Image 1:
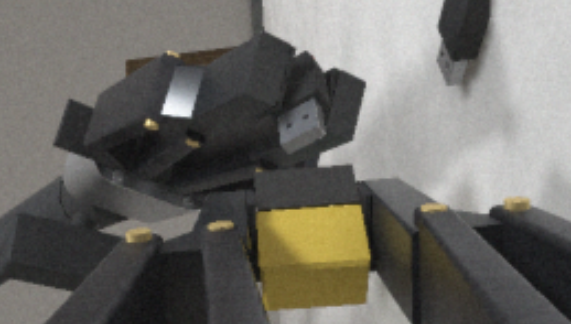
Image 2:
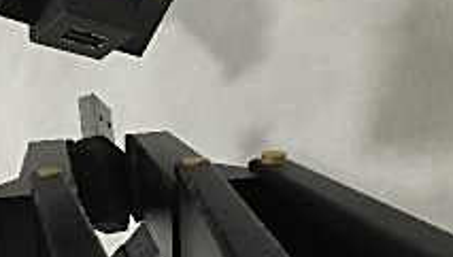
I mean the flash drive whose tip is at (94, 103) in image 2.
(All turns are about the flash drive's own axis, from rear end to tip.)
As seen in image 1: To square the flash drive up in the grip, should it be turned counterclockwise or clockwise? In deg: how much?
25.6° counterclockwise
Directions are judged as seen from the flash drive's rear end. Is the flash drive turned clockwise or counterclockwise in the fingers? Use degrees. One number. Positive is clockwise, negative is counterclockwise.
-25.6
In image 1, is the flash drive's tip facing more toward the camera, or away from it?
Toward
